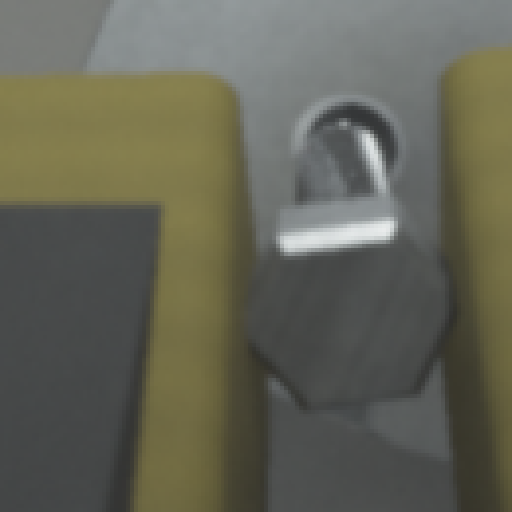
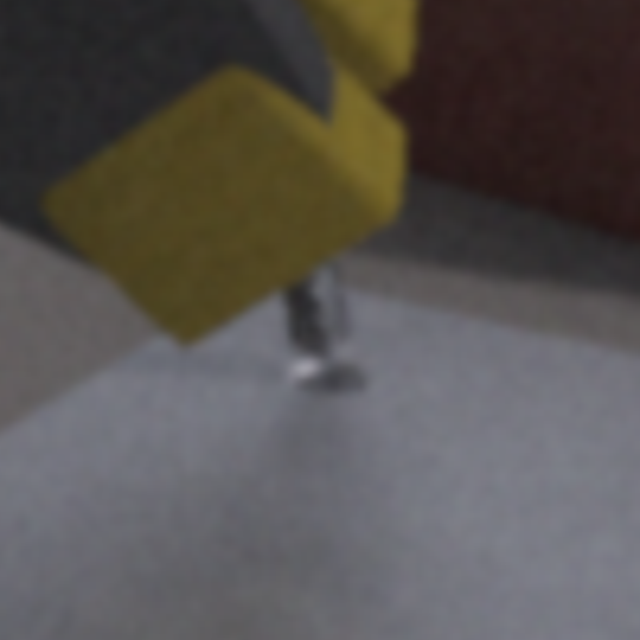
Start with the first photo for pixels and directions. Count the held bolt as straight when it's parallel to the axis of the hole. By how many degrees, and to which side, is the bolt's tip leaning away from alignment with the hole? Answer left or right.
13 degrees, left

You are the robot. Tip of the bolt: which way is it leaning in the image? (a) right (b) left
b

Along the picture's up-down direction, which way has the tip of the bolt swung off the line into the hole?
Upward
